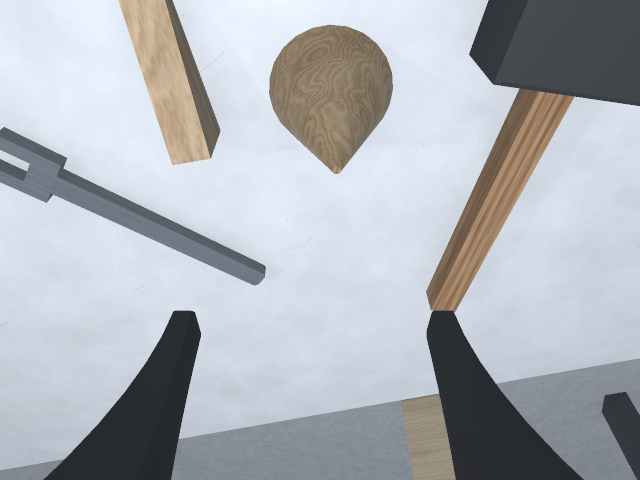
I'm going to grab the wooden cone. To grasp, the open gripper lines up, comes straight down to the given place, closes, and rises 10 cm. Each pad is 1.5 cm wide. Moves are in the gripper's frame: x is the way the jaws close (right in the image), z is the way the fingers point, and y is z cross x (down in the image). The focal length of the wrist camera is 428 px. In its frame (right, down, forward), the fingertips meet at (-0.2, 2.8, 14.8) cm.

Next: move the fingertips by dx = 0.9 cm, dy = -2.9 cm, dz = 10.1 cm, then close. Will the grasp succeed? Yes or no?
No

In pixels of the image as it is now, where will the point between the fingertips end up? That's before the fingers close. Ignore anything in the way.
(332, 113)

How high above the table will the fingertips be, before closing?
6.7 cm

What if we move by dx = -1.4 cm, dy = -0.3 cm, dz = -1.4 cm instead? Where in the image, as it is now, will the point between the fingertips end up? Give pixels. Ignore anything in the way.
(268, 352)

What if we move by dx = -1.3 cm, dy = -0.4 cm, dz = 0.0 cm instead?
(274, 314)

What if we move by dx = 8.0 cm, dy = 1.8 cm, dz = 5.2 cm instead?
(484, 256)

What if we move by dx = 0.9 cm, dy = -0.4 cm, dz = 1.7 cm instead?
(339, 278)
